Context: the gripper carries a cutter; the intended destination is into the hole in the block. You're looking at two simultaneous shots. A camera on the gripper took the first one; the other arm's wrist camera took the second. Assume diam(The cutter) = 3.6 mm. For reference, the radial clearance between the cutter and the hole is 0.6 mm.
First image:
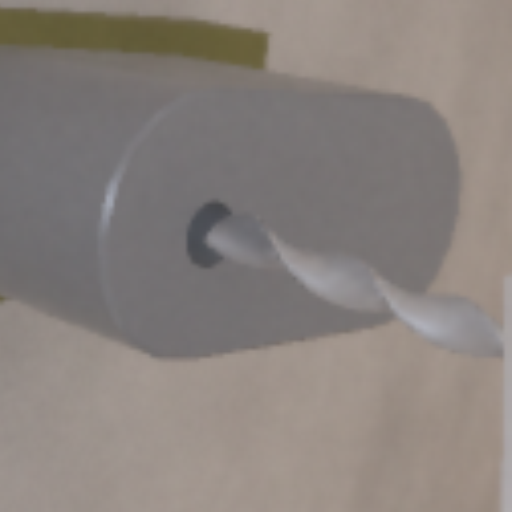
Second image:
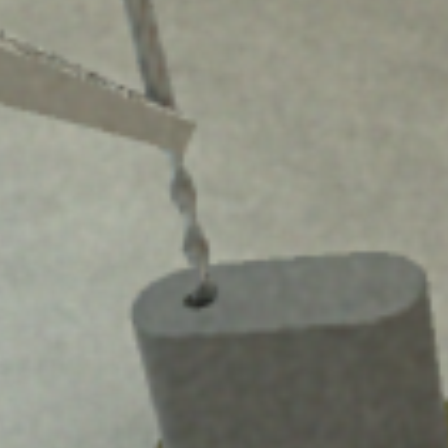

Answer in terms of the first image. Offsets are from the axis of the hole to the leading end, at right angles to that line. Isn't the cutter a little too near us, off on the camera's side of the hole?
No

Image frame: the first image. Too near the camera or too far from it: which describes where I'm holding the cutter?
Too far from it.

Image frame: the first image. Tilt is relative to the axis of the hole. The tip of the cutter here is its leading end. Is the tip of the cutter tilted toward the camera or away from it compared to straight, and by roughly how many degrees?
Toward the camera, 3°

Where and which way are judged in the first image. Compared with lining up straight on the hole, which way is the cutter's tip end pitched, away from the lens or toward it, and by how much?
Toward the lens, 3°

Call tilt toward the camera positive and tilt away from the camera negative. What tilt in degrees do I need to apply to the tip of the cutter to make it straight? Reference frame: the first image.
-3°

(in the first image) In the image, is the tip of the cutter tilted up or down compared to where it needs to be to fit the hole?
up
